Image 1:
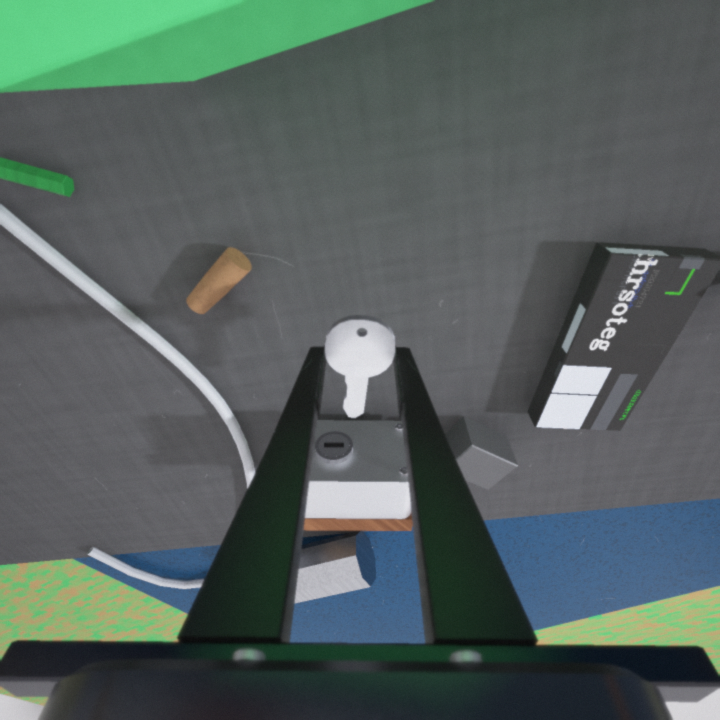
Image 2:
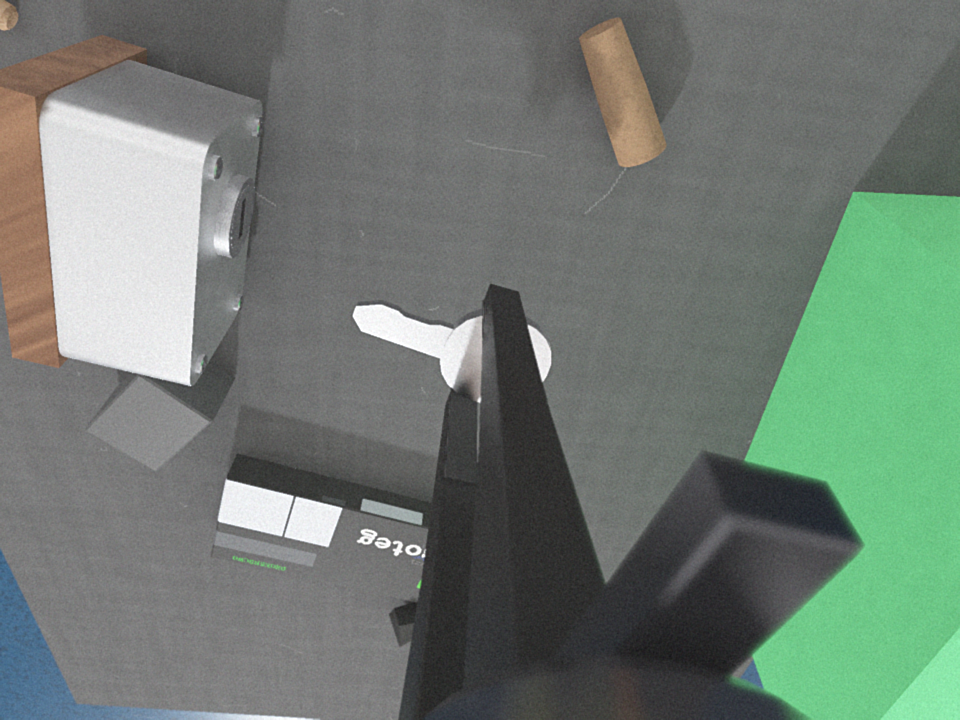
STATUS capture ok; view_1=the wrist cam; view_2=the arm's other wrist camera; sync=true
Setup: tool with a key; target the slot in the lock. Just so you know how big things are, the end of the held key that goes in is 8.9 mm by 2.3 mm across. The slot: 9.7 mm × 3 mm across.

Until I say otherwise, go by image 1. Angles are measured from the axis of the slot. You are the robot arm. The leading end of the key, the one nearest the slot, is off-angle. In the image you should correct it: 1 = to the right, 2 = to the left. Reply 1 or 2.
1
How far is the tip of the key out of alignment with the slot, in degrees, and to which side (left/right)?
5 degrees, left
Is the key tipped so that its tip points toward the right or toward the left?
Its tip points toward the left.
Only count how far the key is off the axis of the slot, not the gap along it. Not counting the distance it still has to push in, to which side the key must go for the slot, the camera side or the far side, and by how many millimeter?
To the far side, 10.7 mm.
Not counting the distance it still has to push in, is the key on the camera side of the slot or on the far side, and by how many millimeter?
On the camera side, 10.7 mm.
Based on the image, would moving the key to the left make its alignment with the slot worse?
No
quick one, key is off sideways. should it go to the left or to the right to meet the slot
to the left
